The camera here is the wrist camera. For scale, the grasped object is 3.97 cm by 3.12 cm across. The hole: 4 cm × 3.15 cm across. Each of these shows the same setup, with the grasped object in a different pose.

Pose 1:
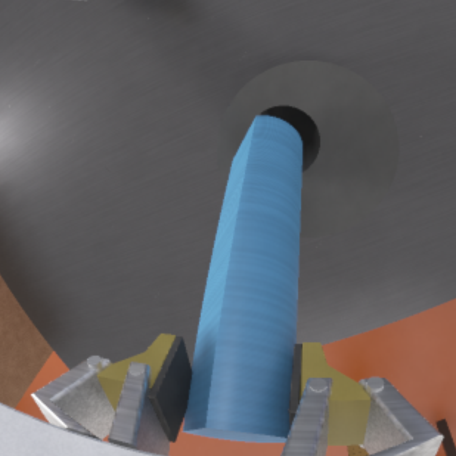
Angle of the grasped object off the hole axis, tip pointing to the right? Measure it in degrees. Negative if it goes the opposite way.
2
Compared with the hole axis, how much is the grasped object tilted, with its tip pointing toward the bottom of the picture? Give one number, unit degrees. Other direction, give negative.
-27
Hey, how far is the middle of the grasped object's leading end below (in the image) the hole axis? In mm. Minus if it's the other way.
0
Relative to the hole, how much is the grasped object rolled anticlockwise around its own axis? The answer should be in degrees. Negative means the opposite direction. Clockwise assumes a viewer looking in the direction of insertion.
-30
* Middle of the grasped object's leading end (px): (264, 147)

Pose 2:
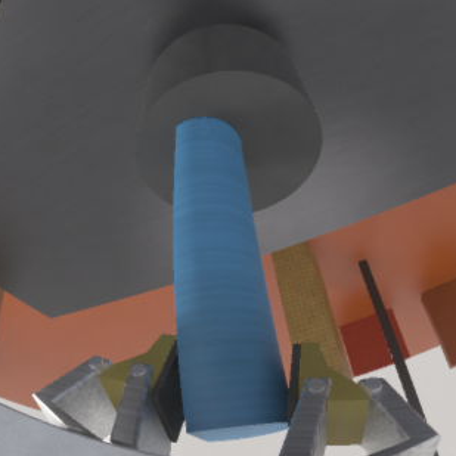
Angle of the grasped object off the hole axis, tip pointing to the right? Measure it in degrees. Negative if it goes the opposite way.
0
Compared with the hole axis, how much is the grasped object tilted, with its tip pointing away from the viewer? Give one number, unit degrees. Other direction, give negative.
0
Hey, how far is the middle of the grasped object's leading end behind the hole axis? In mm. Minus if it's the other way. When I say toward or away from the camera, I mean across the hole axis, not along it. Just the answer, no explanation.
0
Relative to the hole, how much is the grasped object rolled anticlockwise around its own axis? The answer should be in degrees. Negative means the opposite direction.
0
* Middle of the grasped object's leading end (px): (203, 148)

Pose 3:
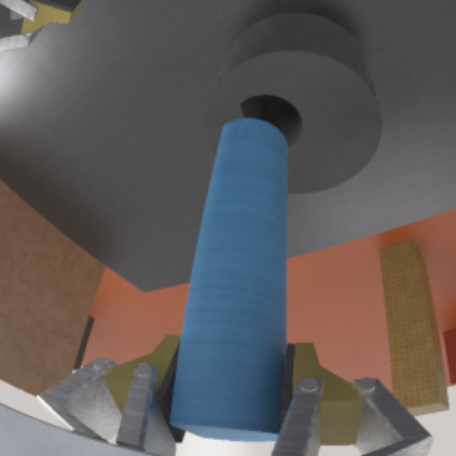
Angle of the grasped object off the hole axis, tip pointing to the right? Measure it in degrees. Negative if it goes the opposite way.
-2
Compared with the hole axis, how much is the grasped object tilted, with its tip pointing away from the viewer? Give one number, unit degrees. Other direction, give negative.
1
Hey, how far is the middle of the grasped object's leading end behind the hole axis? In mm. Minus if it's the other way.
2
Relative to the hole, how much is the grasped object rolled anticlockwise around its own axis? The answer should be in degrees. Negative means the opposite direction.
-7
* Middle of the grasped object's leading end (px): (250, 149)

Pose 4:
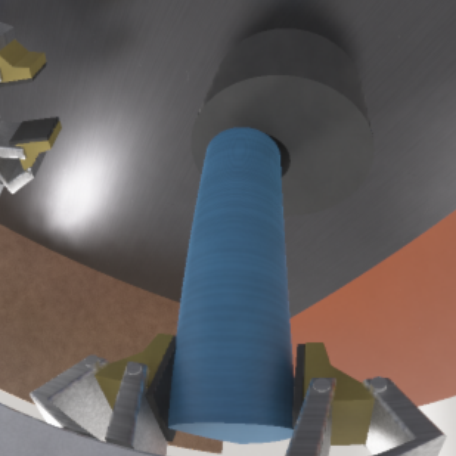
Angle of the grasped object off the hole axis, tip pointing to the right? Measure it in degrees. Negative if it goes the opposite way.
-5
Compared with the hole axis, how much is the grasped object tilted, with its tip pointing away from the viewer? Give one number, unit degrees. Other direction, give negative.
5
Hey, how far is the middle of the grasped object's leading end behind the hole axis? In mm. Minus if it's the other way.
-5
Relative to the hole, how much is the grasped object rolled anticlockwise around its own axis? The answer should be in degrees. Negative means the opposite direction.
-7
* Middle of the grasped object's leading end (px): (242, 158)

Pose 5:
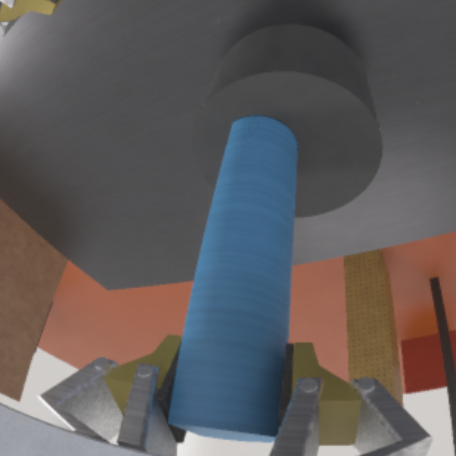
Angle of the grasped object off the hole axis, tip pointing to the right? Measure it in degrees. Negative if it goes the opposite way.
0
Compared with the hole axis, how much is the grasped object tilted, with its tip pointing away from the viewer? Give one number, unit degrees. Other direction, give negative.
0
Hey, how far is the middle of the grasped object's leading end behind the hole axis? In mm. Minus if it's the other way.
0
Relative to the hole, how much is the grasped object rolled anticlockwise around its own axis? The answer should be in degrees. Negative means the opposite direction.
0
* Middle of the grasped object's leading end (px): (259, 147)

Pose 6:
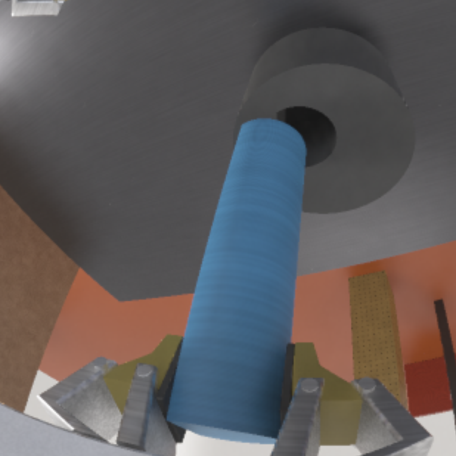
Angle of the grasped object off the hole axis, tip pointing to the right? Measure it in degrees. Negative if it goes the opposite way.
1
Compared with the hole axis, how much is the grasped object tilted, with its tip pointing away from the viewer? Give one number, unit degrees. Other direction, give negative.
-3
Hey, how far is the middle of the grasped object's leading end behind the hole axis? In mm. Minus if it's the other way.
2
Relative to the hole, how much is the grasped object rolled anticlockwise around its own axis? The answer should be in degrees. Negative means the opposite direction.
1
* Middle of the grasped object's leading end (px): (267, 150)

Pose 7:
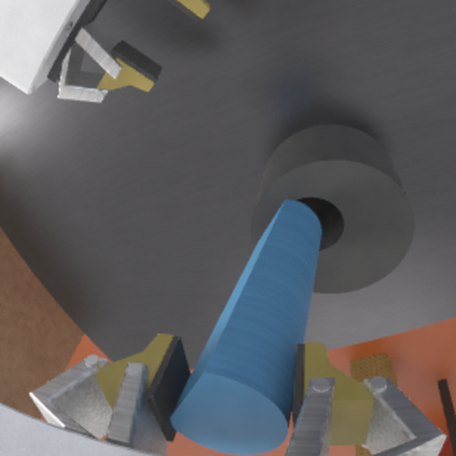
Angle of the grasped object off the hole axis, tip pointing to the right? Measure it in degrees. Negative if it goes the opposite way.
5
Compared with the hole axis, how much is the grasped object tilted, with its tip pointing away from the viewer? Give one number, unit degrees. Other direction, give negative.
11
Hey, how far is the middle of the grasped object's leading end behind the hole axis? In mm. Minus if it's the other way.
1
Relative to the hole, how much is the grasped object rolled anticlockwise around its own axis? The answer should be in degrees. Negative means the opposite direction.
-32
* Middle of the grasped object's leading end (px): (287, 231)

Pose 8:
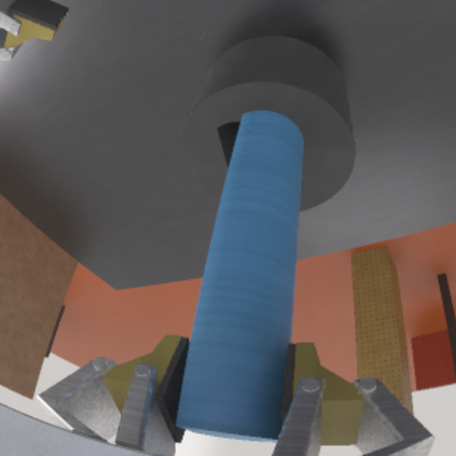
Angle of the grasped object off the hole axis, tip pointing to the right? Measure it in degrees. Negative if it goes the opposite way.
1
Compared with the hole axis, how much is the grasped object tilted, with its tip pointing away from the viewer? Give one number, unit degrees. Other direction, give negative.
-2
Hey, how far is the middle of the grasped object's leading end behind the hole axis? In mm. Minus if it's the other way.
-20
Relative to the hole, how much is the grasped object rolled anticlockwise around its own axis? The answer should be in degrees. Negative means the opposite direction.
-11
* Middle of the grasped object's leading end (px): (264, 142)
